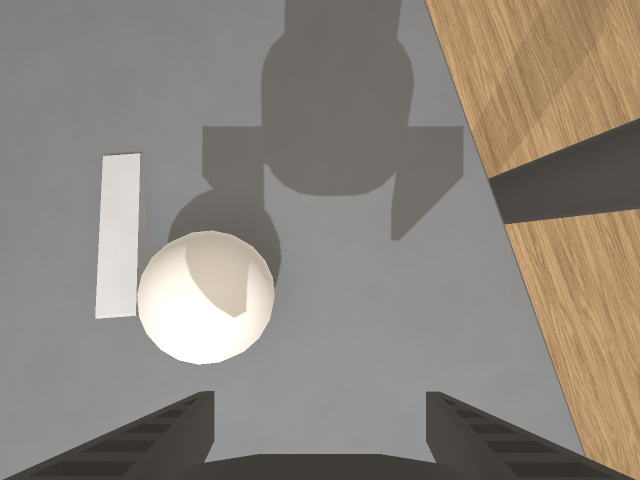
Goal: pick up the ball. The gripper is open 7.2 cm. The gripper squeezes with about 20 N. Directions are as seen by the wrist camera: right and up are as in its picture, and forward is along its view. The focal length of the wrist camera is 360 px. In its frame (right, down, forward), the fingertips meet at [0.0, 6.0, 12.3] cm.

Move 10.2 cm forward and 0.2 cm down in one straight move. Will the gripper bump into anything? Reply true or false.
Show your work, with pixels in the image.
Path of the gripper's tip: [320, 416] to [320, 338]
Height above the table: 11.9 cm to 1.7 cm
After 6.3 cm, a finger hits the ball at [241, 342].
Answer: true

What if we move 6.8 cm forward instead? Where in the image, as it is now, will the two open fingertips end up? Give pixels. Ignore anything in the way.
[252, 352] and [388, 352]

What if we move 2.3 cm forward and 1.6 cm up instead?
[230, 348] and [409, 348]
